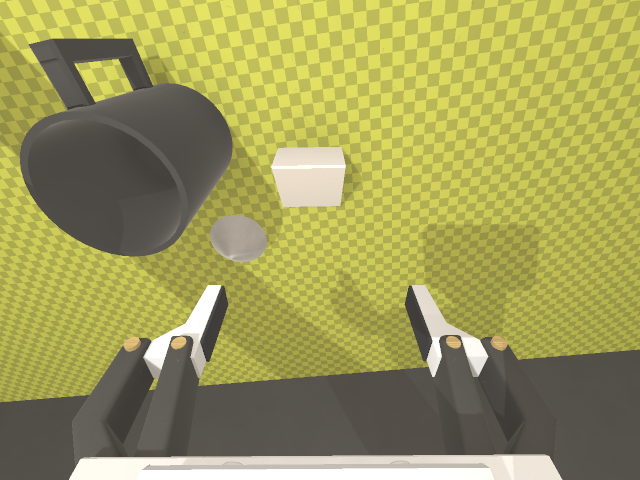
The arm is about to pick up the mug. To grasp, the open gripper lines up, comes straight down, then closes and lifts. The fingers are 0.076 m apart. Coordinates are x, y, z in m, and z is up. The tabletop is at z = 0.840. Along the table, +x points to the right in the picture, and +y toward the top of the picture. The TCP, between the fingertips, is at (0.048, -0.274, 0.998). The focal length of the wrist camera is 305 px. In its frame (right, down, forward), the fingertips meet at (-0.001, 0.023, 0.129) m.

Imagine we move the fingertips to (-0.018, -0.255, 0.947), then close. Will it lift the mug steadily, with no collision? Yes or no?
No

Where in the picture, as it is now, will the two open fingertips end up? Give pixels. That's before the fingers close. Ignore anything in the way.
(118, 201) and (263, 201)
